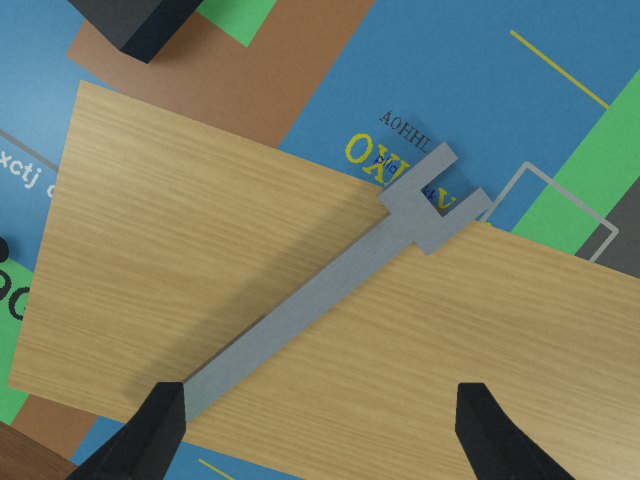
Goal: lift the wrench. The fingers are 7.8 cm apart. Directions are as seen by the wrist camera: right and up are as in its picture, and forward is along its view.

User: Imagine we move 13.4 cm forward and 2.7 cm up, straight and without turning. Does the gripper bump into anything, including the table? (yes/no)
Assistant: no

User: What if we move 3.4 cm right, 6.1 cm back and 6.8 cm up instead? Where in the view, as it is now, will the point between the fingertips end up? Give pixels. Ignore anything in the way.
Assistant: [536, 117]

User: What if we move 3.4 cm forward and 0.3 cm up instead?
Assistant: [320, 366]

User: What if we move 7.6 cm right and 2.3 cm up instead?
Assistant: [585, 329]

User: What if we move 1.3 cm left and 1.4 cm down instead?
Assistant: [276, 455]
